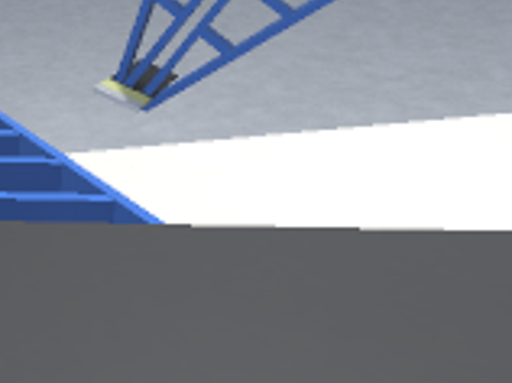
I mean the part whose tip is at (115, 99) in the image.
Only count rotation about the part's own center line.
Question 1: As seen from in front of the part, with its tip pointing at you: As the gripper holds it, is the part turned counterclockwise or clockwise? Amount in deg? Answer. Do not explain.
counterclockwise, 17 degrees
